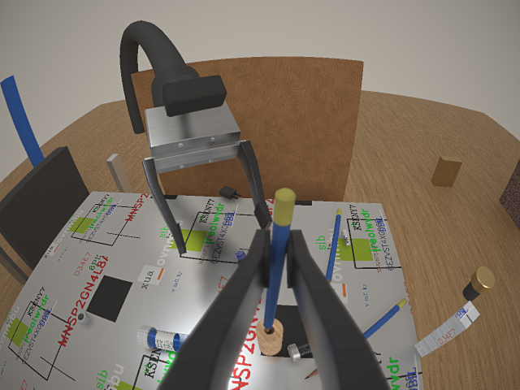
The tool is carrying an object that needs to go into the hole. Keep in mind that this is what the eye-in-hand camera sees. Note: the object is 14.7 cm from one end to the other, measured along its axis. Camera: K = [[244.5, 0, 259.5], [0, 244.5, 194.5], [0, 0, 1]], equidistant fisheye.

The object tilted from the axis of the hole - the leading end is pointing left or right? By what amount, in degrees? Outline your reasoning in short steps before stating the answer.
Leading end at [267, 332]
50 mm back along its center line: [270, 308]
If it were straight, that would be at [265, 309]
The difference has a component of 5.7 px right
At about 1.5 px/mm, that's 5.7 / 1.5 = 3.8 mm
Its upper end leans asin(3.8 / 50) = 4° that way, so its leading end points left
Final answer: left, 4°

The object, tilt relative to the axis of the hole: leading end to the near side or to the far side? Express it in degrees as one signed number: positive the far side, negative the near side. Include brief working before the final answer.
If it were straight, the object would be seen about 19° from end-on
It's seen about 20° from end-on
Its upper end leans 20 - 19 = 1° to the far side, so its leading end points to the near side
Final answer: -1
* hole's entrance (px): [269, 329]
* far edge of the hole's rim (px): [269, 325]
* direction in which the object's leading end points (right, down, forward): [-0.03, 0.78, 0.62]

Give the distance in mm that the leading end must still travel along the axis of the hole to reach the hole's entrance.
Hard to tell from this far: probably 0 to 11 mm. A closer look would settle it.
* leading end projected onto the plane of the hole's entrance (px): [267, 332]
